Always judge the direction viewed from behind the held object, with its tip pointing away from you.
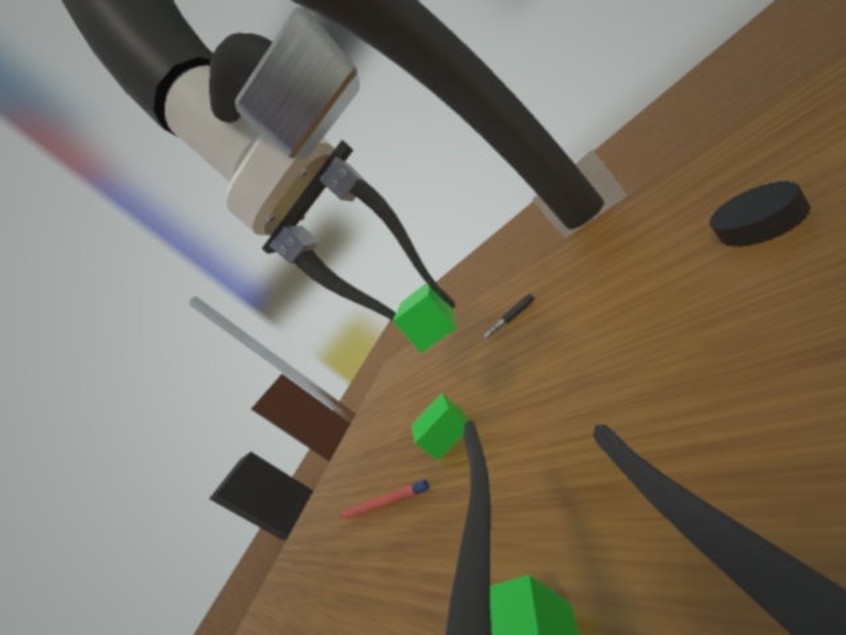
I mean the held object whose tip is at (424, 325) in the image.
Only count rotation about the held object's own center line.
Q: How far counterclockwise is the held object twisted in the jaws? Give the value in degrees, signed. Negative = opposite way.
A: 8
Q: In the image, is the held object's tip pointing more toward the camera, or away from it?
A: Toward
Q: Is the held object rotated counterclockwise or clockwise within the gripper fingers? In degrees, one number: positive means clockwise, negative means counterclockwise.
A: -8
